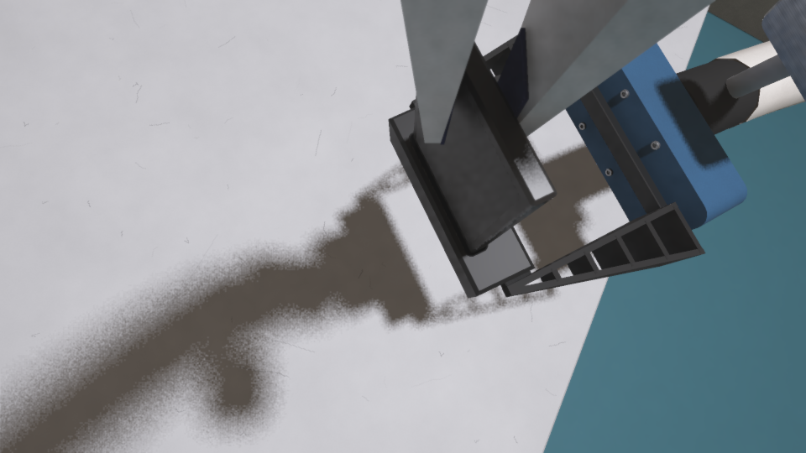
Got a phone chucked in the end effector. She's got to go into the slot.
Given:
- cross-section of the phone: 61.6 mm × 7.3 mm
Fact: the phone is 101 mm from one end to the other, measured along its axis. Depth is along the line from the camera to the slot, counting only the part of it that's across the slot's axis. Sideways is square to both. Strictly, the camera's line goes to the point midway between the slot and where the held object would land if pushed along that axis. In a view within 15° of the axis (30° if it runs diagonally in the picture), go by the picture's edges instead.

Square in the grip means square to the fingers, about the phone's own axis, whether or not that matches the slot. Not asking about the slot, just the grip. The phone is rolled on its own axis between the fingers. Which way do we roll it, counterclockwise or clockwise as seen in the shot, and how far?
Clockwise, 25°
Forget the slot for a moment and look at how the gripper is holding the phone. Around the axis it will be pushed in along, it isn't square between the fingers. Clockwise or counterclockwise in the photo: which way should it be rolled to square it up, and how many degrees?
clockwise, 25 degrees
